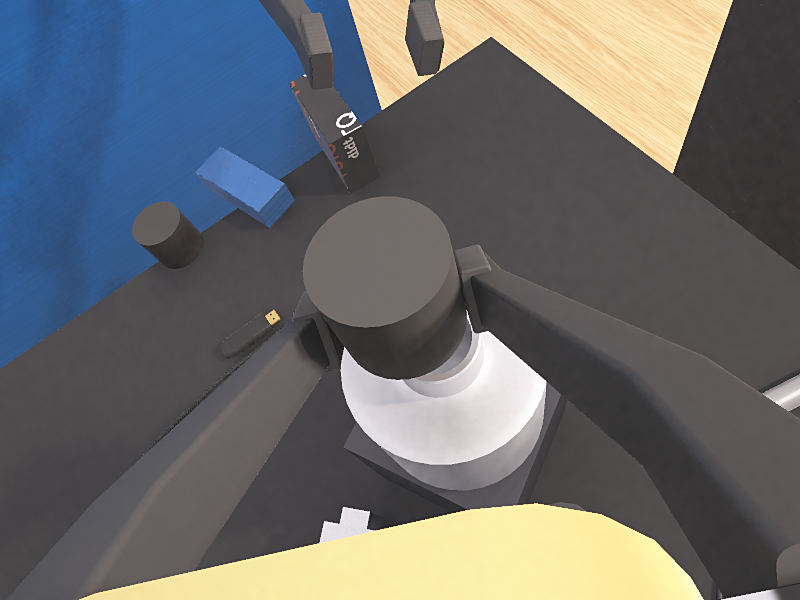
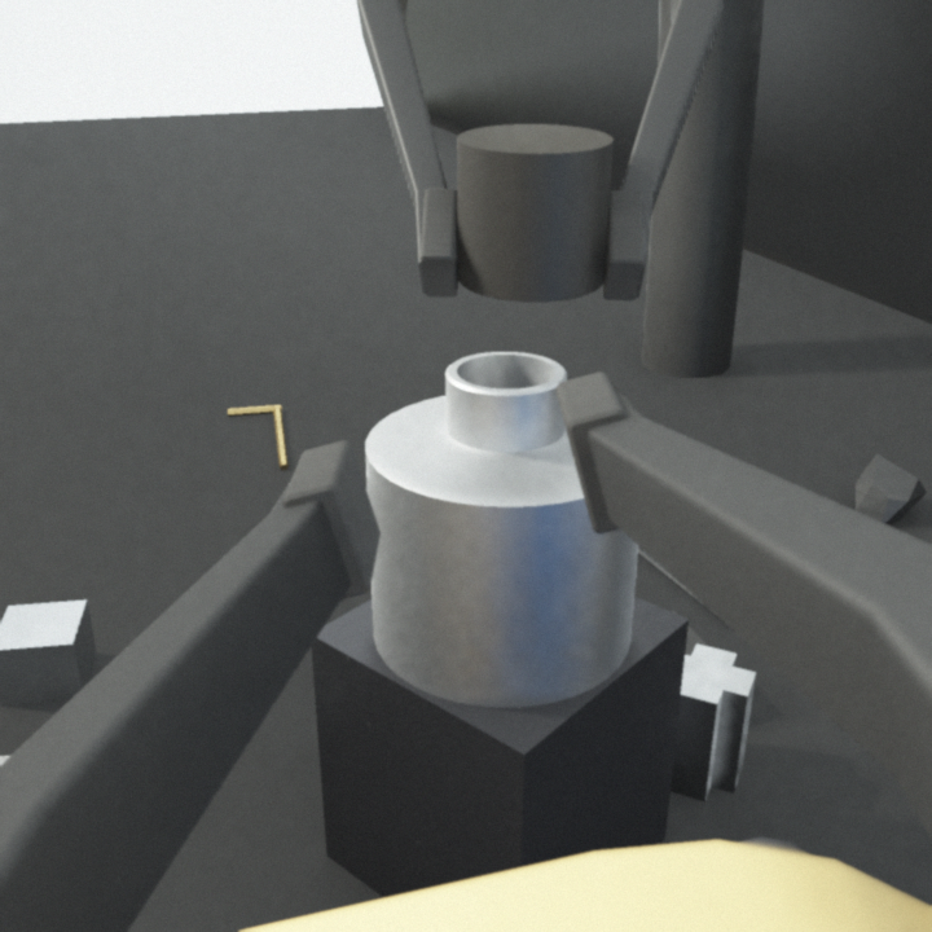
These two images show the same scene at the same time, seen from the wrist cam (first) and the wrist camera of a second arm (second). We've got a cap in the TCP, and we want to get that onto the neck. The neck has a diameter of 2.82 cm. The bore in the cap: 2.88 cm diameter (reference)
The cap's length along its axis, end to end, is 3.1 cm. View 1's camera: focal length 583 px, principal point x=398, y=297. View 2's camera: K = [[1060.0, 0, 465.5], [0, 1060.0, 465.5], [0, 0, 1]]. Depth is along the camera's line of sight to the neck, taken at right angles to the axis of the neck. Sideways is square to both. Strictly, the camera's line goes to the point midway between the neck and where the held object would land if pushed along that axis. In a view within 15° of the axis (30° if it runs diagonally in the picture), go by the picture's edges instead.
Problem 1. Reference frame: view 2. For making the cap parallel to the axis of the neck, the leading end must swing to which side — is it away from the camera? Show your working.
Leading end at x=530, y=278
30 mm back along its center line: x=534, y=142
If it were straight, that would be at x=534, y=141
The difference has a component of 0.8 px towards the camera
At about 0.72 px/mm, that's 0.8 / 0.72 = 1.1 mm
Its top leans asin(1.1 / 30) = 2° that way, so its leading end points away from the camera
Answer: no
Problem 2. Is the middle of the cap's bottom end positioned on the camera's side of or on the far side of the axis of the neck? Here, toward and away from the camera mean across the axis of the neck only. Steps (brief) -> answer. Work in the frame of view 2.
View 2: leading end at x=530, y=278, neck at x=506, y=371
View 1: leading end at x=403, y=320, neck at x=432, y=337
Let g be the gap along the axis, d the offset away from view 2's camera, and s the offset to the right in view 2
s ≈ 5.1 mm
In view 2 it looks 20.7 mm out along the axis: 0.94 g + 0.35 d = 20.7
In view 1 it looks 6.8 mm out along the axis: 0.4 g - 0.91 d + 0.11 s = 6.8
Solving: g = 21.1 mm, d = 2.4 mm
Answer: far side
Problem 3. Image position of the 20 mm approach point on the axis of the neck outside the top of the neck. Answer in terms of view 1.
x=421, y=308
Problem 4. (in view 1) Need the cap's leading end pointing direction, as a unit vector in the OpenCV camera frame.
[0.21, 0.47, 0.86]
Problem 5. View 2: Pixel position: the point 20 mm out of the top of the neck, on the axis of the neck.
x=507, y=286
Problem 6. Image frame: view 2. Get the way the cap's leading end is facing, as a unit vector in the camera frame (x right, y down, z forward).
[0.00, 0.89, 0.46]
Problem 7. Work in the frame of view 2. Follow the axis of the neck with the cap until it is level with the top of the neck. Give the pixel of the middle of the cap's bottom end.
x=528, y=367
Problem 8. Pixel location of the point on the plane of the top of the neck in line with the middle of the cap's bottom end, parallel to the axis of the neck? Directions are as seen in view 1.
x=417, y=349
